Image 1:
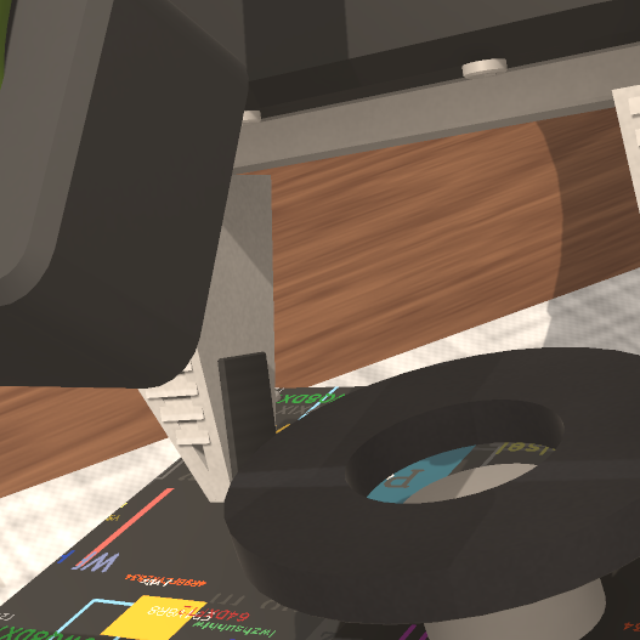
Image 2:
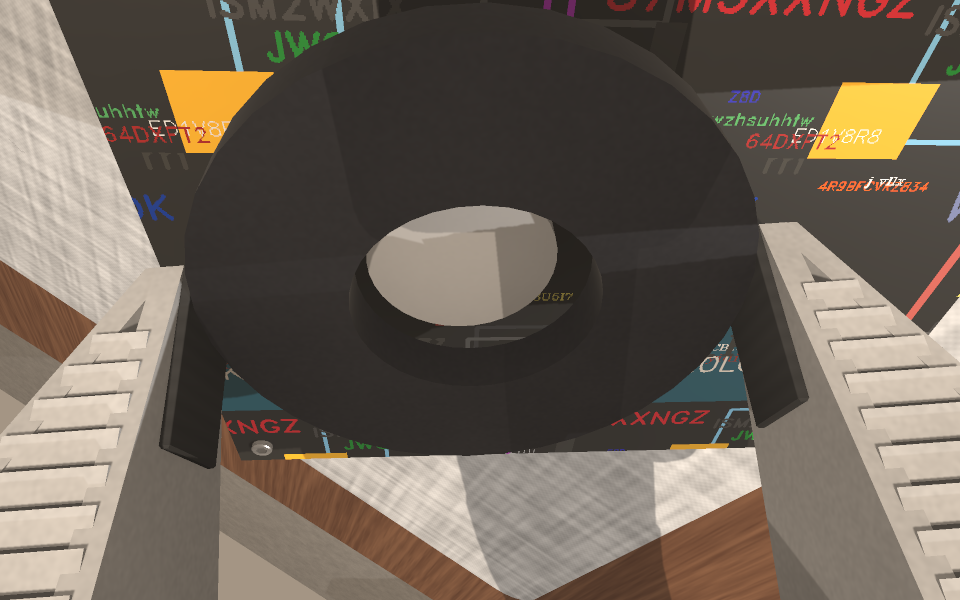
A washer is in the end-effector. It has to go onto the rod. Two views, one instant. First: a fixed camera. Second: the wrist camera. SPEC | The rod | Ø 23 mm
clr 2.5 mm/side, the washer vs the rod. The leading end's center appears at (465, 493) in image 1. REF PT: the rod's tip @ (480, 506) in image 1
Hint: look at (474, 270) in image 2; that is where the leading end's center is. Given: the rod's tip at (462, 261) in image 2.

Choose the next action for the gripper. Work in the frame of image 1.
It's lined up and straight, so slide it straight on.
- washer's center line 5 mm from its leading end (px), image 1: (454, 458)
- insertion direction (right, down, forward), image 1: [0.33, 0.93, 0.16]
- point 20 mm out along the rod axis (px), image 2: (469, 395)
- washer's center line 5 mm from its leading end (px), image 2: (476, 299)
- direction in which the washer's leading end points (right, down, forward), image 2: [-0.06, -0.71, 0.70]
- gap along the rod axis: 2 mm
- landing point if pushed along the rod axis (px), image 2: (473, 258)
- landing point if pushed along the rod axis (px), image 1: (470, 507)

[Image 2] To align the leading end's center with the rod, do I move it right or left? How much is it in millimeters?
1 mm left

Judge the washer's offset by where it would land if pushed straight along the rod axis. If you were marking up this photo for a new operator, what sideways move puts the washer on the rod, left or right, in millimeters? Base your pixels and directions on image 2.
Left, 1 mm
